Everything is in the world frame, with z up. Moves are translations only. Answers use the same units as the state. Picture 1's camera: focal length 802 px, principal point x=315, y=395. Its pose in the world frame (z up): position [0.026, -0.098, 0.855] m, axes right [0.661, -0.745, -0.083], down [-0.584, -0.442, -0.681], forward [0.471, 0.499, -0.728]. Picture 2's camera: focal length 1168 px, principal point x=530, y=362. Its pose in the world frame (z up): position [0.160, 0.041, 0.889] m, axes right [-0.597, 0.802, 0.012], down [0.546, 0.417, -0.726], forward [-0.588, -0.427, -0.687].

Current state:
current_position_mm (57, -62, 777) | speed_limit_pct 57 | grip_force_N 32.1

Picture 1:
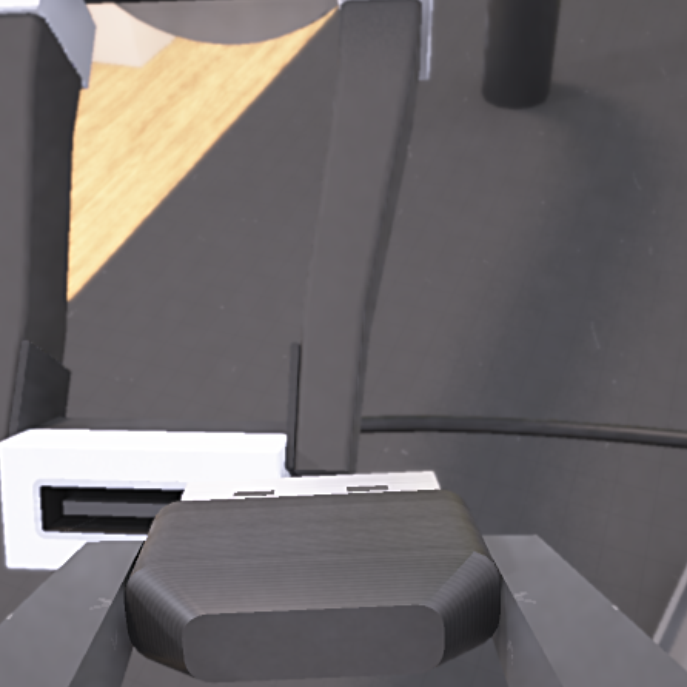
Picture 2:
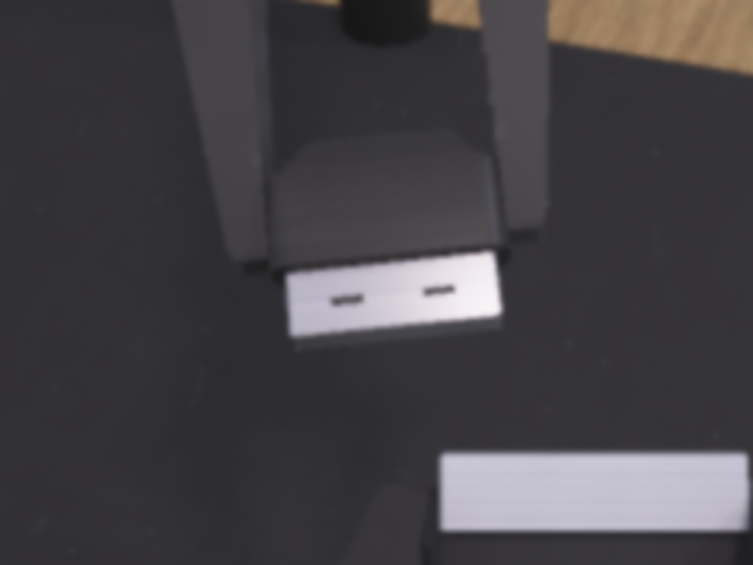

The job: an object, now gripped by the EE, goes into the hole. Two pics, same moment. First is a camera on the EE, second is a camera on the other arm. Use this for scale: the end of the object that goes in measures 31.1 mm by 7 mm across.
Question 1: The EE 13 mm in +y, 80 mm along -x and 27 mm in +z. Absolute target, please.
(-23, -49, 804)
